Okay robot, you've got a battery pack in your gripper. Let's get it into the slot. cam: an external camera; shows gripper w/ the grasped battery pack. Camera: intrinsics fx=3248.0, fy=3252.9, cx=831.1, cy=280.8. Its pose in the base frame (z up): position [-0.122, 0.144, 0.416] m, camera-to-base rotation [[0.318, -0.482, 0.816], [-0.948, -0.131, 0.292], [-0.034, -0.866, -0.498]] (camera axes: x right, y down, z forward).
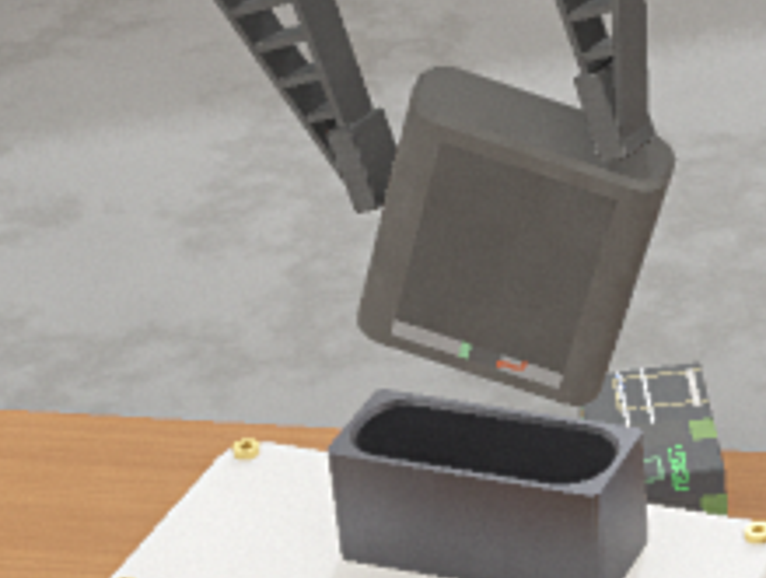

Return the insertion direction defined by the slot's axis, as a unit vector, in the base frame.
[0.00, 0.00, -1.00]

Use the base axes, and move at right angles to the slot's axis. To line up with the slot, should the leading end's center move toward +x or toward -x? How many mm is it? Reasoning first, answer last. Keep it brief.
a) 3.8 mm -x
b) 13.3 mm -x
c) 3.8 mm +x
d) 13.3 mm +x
Move to the right ≈ -1.1 mm, along [0.45, -0.89, 0.00]
Move away from the viewer ≈ 4.8 mm, along [0.89, 0.45, 0.00]
x: -1.1 × 0.45 + 4.8 × 0.89 = 3.8 mm
So: c

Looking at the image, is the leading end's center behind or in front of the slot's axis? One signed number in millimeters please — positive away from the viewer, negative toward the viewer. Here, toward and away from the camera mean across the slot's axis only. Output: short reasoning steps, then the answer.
Leading end at (480, 350), slot at (484, 440)
Gap along the axis ≈ 23.9 mm
Pushed straight in, it lands at (490, 452)
Its miss has a component of 12.8 px toward the viewer
Scale that way ≈ 2.68 px/mm
Offset = 12.8 / 2.68 = 4.8 mm
So: -4.8

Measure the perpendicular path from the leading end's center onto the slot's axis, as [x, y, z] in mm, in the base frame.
[3.8, 3.1, 0.0]

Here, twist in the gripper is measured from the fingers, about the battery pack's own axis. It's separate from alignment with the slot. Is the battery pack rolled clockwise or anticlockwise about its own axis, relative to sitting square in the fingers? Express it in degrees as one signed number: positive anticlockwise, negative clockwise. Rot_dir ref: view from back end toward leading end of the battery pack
+7

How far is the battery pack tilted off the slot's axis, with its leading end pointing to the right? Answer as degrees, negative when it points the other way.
-15

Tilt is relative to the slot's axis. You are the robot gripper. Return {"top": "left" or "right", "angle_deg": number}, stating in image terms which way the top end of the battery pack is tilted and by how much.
{"top": "right", "angle_deg": 15}

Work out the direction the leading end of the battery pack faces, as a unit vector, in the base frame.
[0.15, 0.36, -0.92]

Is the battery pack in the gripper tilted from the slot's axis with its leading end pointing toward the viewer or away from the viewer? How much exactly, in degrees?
18 deg away

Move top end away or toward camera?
away

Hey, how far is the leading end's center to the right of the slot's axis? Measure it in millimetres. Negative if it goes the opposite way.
+1.1

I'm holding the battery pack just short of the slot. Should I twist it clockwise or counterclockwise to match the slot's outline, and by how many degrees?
Clockwise, 10 degrees.

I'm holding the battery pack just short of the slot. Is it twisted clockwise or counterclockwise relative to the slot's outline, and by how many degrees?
Counterclockwise, 10 degrees.
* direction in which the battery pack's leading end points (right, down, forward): [-0.26, 0.68, 0.69]
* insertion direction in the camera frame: [0.03, 0.87, 0.50]
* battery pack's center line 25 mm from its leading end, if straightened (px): (468, 238)
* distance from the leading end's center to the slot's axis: 4.9 mm
